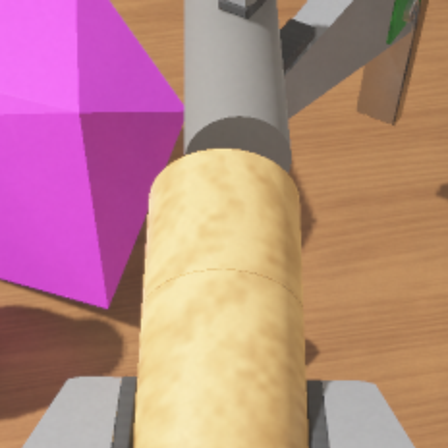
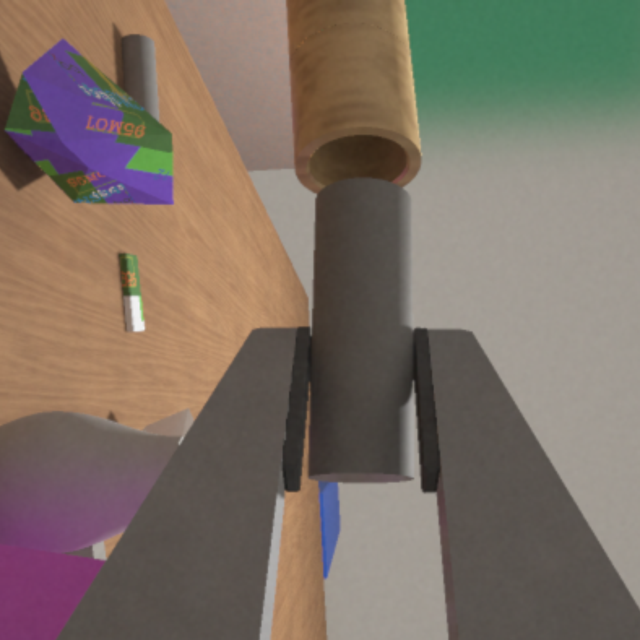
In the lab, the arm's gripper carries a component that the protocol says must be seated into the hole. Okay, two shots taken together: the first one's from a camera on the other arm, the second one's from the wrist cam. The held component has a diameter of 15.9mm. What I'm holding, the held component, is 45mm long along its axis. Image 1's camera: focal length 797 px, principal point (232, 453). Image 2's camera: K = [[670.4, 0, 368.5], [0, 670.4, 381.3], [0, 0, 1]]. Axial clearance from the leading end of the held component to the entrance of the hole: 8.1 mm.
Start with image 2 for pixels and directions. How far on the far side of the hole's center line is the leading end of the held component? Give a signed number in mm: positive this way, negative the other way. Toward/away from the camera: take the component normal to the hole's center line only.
-2
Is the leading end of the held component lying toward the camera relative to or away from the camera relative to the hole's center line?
toward
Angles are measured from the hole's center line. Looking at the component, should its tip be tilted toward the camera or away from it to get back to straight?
away
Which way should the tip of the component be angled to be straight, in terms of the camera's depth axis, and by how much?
Away from the camera, 2°
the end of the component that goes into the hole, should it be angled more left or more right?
left
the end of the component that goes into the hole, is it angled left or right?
right
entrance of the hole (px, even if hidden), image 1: (224, 205)
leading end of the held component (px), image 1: (238, 162)
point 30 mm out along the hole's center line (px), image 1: (226, 59)
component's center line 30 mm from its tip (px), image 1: (231, 36)
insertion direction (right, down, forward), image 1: [-0.01, 0.91, -0.41]
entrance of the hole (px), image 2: (358, 167)
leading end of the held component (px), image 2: (363, 203)
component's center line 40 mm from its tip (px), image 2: (361, 445)
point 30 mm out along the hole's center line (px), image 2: (371, 333)
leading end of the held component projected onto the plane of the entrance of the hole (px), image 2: (360, 160)
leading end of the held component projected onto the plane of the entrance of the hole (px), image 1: (237, 204)
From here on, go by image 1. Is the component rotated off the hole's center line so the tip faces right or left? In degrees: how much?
right, 2°
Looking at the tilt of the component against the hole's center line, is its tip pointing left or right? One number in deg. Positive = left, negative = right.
-2
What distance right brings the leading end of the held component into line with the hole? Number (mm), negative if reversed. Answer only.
-2
